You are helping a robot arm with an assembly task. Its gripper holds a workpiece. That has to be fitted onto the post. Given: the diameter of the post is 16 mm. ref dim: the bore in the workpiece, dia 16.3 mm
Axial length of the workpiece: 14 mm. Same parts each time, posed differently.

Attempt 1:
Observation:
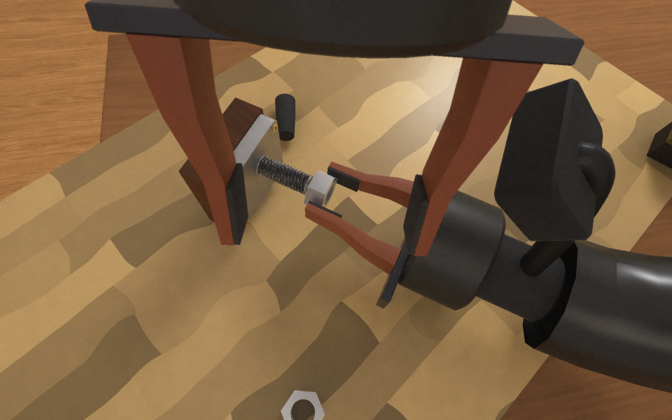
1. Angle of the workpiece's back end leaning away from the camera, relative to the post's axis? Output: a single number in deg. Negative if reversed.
0
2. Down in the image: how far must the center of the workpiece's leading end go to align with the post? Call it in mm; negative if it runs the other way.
0.0
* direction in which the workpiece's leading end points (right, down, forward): [-0.90, -0.41, 0.14]

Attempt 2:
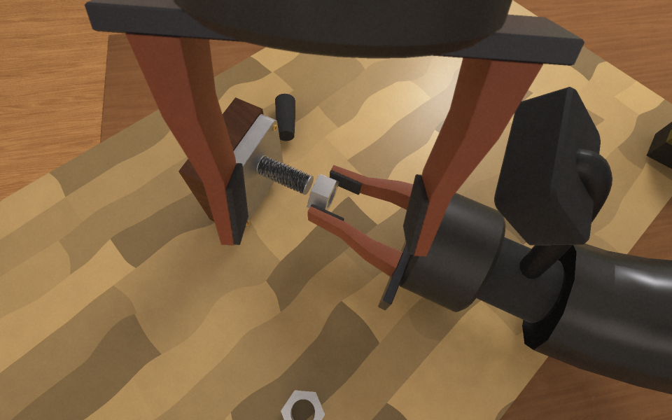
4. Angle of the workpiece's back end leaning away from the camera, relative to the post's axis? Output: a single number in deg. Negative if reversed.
1
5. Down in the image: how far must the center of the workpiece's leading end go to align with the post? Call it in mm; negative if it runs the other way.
-1.7
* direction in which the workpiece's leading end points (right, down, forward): [-0.92, -0.37, 0.12]

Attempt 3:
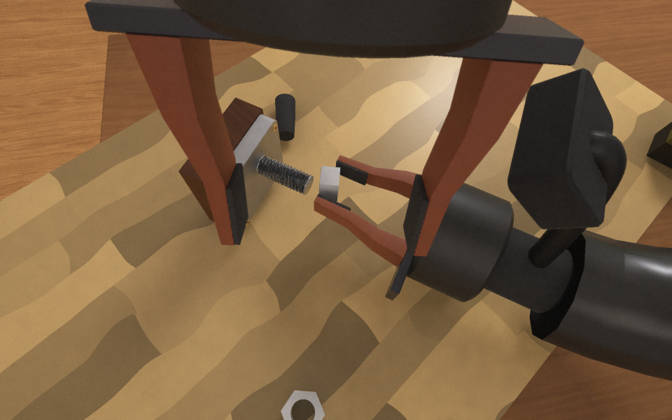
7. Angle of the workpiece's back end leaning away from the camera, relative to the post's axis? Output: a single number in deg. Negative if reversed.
10
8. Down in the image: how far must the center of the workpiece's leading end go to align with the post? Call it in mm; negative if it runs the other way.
4.6
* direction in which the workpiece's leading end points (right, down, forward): [-1.00, -0.10, -0.02]
